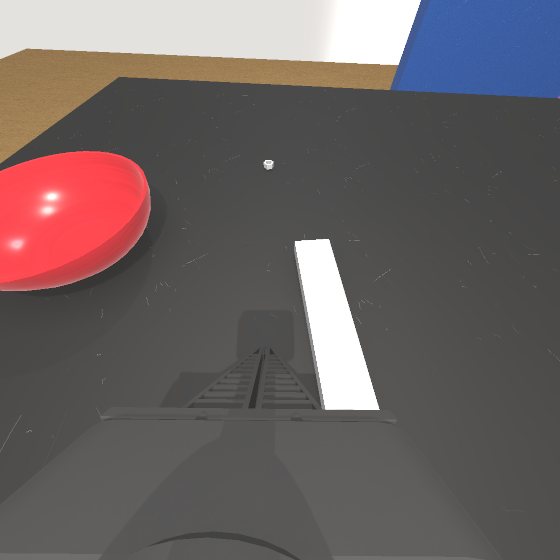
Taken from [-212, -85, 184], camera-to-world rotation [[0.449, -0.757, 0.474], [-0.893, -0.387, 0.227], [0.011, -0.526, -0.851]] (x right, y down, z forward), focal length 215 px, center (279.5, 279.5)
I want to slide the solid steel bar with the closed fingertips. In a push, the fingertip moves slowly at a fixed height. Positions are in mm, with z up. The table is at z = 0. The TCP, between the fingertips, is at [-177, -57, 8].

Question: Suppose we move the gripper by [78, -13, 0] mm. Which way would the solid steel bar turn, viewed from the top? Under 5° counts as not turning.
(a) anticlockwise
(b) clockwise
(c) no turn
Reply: b

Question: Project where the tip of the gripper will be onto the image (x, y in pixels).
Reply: [316, 281]

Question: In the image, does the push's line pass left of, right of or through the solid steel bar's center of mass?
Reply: Left of it

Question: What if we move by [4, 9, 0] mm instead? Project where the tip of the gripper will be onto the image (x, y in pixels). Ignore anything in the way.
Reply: [258, 339]
